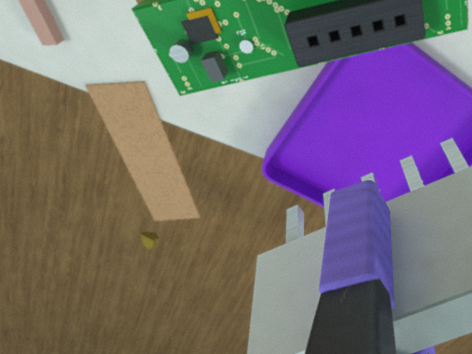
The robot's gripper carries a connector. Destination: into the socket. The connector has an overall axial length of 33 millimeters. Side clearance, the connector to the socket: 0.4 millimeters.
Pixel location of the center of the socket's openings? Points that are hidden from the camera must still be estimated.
(356, 31)

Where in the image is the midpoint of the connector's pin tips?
(369, 179)

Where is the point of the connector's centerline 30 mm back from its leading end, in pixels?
(400, 316)

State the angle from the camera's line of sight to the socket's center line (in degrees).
18°

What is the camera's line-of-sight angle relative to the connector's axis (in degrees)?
38°

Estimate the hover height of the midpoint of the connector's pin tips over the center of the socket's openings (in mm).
85 mm

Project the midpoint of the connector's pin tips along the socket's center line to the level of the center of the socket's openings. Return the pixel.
(353, 31)

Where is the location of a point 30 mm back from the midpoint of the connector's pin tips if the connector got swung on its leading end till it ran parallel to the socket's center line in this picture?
(384, 319)

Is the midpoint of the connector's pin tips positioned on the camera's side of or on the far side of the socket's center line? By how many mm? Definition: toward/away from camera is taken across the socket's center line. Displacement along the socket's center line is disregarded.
0 mm

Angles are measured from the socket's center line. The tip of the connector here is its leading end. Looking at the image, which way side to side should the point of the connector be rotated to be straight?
Right

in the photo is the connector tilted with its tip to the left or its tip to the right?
left

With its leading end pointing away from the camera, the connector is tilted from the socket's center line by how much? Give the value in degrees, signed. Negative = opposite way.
0

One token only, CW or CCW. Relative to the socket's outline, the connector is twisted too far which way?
CCW
